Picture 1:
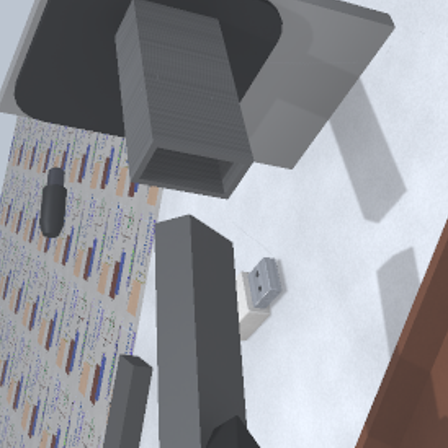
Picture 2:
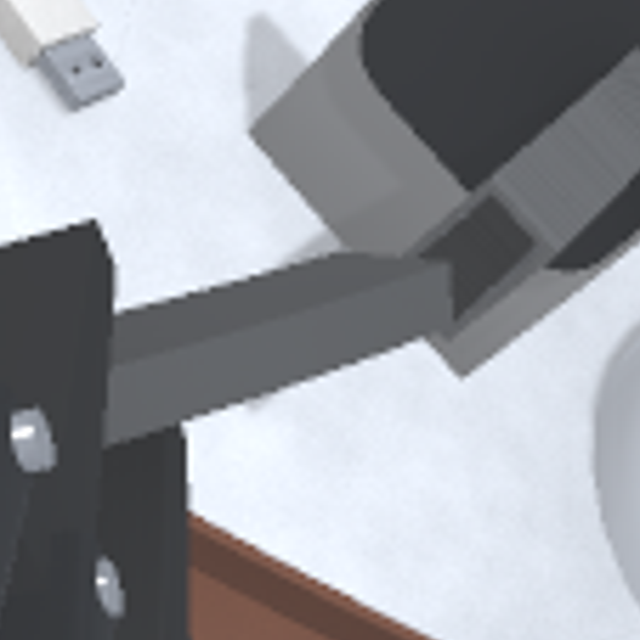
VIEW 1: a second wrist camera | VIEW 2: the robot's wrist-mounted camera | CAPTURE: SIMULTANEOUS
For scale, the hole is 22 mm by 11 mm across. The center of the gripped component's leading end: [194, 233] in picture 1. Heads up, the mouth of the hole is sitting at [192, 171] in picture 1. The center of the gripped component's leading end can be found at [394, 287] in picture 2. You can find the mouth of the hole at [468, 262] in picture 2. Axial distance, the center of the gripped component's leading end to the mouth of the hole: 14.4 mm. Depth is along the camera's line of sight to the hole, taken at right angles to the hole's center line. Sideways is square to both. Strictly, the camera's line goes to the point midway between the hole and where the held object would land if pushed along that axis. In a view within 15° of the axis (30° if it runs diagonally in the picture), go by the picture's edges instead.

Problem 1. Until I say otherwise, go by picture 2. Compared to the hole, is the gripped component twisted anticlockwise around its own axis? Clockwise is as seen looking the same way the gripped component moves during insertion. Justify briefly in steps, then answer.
Across its tip, its midline runs from [392, 256] to [396, 319]
Matched to the hole, that would run from [379, 260] to [410, 315]
So it's rolled about 36° clockwise
Answer: no
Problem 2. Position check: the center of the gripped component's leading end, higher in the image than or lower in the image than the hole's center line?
higher
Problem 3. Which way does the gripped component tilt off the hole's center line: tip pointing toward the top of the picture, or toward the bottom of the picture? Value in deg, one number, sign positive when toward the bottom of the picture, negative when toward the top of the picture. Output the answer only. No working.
15
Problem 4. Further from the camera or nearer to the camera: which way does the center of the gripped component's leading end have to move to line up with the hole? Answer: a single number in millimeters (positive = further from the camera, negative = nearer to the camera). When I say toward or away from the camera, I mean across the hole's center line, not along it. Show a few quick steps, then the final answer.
Picture 2: tip at [394, 287], hole at [468, 262]
Picture 1: tip at [194, 233], hole at [192, 171]
Let g be the gap along the axis, d the offset away from picture 2's camera, and s the offset downward in picture 2
s ≈ -4.0 mm
In picture 2 it looks 9.3 mm out along the axis: 0.64 g + 0.77 d + 0.01 s = 9.3
In picture 1 it looks -1.8 mm across the axis (right is positive): 0.87 d + 0.49 s = -1.8
Solving: g = 14.4 mm, d = 0.2 mm
Answer: -0.2
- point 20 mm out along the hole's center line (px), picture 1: [204, 242]
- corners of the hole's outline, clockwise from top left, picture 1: [157, 147], [244, 164], [224, 194], [139, 178]
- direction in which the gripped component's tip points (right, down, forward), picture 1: [-0.03, -0.83, 0.56]
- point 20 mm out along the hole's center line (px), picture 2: [393, 328]
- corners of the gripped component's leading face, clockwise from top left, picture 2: [339, 250], [449, 262], [453, 326], [343, 311]
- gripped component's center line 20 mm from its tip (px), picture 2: [283, 324]
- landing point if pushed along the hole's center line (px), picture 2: [448, 242]
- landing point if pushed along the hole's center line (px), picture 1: [186, 182]
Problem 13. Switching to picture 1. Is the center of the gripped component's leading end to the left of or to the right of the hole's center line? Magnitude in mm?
left, 1.8 mm
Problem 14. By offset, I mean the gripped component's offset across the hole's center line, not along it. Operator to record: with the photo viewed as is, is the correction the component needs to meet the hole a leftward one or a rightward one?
Rightward
